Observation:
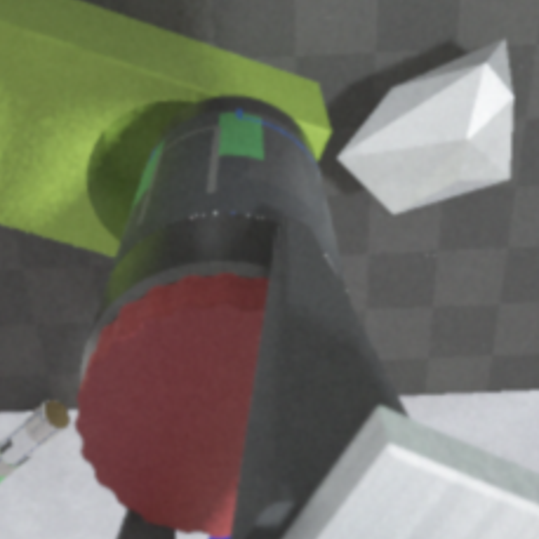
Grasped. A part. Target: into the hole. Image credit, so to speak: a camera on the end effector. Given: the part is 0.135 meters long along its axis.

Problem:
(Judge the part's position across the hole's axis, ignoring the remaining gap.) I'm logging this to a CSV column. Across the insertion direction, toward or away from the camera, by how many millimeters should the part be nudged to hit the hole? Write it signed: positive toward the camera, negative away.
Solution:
-11.1
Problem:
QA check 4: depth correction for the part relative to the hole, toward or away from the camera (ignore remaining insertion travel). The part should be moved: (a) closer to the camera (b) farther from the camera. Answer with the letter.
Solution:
b
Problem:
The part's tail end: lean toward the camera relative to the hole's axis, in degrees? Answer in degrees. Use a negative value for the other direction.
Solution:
5
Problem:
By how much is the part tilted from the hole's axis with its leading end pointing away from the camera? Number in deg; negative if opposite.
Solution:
5
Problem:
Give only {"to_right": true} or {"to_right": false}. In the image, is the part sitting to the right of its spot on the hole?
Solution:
{"to_right": true}
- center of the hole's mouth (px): (178, 186)
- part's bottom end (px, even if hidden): (233, 175)
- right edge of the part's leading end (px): (311, 182)
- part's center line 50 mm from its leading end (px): (230, 237)
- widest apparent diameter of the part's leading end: 158 px
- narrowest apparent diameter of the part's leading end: 145 px
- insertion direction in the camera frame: [-0.01, -0.48, 0.88]
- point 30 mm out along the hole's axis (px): (172, 226)
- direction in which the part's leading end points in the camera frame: [0.00, -0.40, 0.91]
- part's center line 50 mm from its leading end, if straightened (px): (232, 249)
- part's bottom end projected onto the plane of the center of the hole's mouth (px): (233, 164)
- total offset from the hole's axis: 22.9 mm
